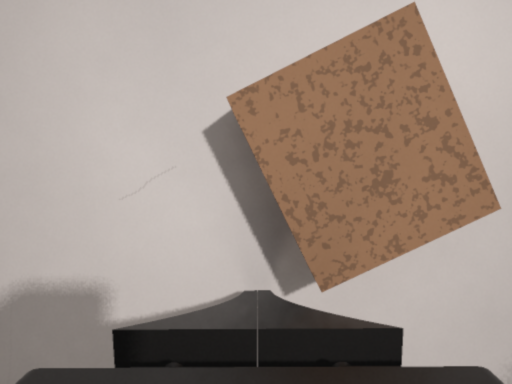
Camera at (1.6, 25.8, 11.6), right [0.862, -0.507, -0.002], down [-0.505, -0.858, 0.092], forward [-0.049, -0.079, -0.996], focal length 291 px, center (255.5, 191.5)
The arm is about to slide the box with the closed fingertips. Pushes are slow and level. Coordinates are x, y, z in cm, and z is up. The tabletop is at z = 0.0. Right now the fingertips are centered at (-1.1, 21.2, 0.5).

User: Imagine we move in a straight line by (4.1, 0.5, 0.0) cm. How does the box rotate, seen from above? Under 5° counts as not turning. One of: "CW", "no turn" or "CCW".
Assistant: CCW
